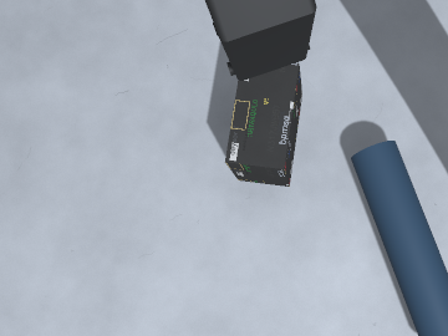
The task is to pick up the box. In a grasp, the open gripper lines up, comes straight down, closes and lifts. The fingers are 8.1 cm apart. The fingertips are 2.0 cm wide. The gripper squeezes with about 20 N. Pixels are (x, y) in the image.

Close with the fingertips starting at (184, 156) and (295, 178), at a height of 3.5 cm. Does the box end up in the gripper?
Yes
